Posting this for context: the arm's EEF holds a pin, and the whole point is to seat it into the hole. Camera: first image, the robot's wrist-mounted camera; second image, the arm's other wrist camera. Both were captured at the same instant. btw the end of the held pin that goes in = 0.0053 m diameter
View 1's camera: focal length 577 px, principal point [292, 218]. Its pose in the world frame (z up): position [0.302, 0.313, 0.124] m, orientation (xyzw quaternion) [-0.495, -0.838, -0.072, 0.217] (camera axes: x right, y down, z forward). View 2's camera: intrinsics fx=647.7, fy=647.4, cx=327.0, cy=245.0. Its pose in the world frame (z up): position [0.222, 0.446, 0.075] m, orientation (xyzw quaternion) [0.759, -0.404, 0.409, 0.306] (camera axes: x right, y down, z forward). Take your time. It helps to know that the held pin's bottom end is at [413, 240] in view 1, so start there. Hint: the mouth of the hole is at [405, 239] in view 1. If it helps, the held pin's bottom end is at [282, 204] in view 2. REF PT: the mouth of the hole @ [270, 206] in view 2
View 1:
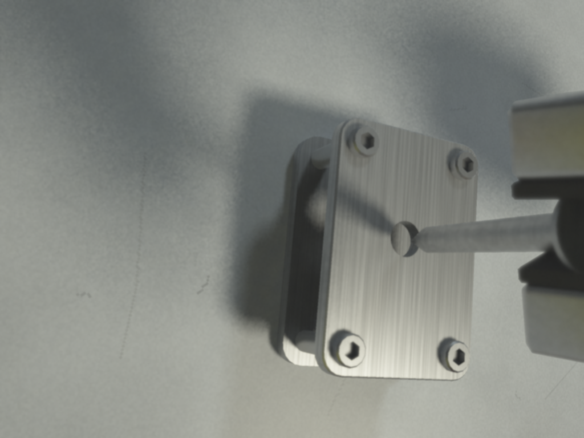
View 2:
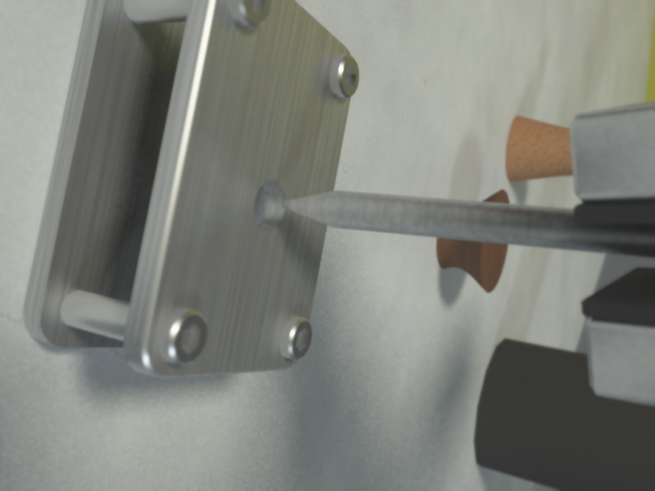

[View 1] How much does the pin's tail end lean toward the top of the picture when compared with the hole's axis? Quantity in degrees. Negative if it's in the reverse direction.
-1
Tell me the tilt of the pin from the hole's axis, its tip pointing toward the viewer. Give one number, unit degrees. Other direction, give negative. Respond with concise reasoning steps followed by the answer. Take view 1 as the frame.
If it were straight, the pin would be seen about 38° from end-on
It's seen about 24° from end-on
Its tail end leans 38 - 24 = 14° toward the viewer, so its tip points away from the viewer
Final answer: -14
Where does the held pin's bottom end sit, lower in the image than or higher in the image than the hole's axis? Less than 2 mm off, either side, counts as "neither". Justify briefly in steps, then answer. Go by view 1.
Tip at [413, 240], hole at [405, 239]
Gap along the axis ≈ 2.3 mm
Pushed straight in, it lands at [406, 241]
Its miss has a component of 2.6 px toward the bottom of the picture
Scale that way ≈ 4.61 px/mm
Offset = 2.6 / 4.61 = 0.6 mm
Final answer: neither
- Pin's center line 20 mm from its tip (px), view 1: [459, 238]
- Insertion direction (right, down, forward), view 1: [-0.43, 0.09, 0.90]
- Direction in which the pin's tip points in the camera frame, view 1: [-0.21, 0.06, 0.97]
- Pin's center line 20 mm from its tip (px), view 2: [422, 216]
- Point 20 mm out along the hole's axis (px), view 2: [396, 222]
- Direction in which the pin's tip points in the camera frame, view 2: [-0.96, -0.10, 0.26]
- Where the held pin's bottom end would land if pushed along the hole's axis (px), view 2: [269, 202]
